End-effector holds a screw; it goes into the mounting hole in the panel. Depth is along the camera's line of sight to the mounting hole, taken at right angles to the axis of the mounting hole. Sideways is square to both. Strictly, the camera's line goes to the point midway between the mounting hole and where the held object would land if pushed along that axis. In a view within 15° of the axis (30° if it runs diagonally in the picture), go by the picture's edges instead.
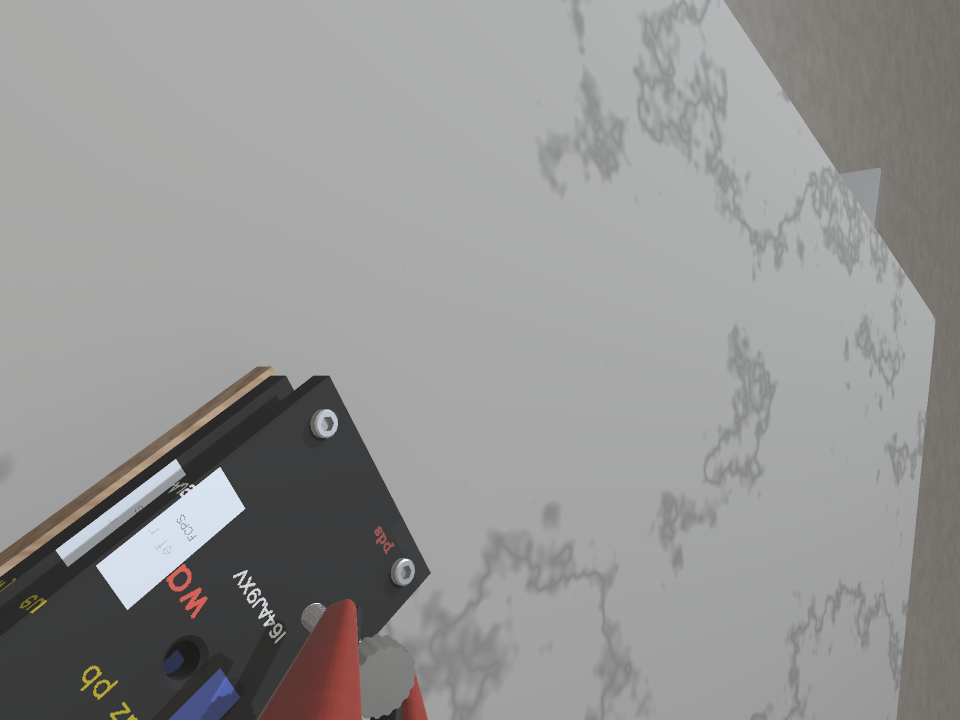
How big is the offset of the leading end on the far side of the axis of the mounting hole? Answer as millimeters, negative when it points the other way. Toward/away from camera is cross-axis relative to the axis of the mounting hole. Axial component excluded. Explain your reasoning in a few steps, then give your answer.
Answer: Leading end at [313, 615], mounting hole at [185, 661]
Gap along the axis ≈ 6.7 mm
Pushed straight in, it lands at [286, 606]
Its miss has a component of 70.7 px away from the camera
Scale that way ≈ 5.73 px/mm
Offset = 70.7 / 5.73 = 12.3 mm
Final answer: 12.3

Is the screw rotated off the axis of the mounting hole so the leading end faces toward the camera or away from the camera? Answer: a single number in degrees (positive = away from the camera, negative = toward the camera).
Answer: 5

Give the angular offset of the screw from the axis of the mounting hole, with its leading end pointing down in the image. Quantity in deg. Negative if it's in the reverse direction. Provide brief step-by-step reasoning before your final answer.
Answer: Leading end at [313, 615]
20 mm back along its center line: [379, 678]
If it were straight, that would be at [406, 644]
The difference has a component of 41.4 px down in the image
At about 8.27 px/mm, that's 41.4 / 8.27 = 5.0 mm
Its rear end leans asin(5.0 / 20) = 14° that way, so its leading end points up in the image
Final answer: -14

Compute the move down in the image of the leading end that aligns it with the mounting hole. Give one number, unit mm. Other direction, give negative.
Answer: 11.6
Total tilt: 15 degrees
